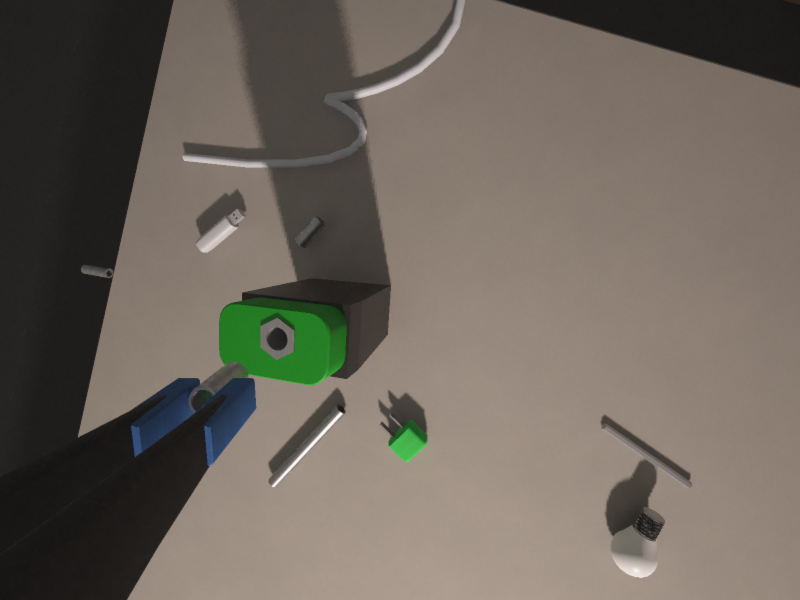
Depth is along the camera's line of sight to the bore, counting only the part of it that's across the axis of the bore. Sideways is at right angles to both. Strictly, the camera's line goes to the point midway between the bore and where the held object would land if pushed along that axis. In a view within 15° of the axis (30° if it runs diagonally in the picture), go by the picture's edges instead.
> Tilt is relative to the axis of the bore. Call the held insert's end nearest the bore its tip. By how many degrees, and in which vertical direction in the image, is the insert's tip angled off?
8° up
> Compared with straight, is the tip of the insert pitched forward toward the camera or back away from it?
The tip is pitched back away from the camera.
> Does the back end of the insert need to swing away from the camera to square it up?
Yes
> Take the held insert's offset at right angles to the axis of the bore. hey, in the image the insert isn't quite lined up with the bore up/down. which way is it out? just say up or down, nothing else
down
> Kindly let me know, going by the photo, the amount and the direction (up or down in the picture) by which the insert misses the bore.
Down, 7.7 mm
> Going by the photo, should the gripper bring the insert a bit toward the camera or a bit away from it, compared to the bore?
A bit away from the camera, 3.6 mm.
